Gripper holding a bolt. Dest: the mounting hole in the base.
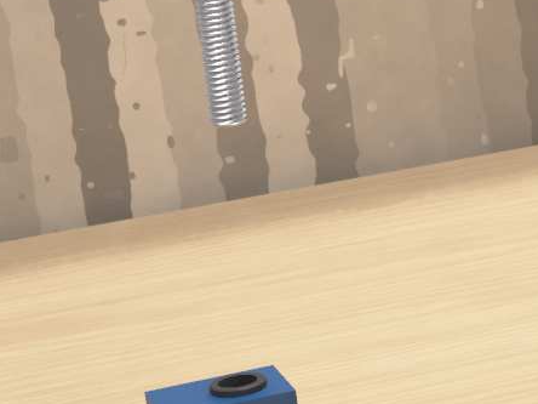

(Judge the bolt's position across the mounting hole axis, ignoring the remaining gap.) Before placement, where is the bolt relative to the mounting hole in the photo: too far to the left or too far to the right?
It's too far to the right.
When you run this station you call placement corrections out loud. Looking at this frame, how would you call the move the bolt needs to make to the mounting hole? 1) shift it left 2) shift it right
1
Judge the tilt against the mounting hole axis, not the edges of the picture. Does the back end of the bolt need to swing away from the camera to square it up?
Yes
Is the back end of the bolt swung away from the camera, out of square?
No
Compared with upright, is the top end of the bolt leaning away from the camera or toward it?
toward
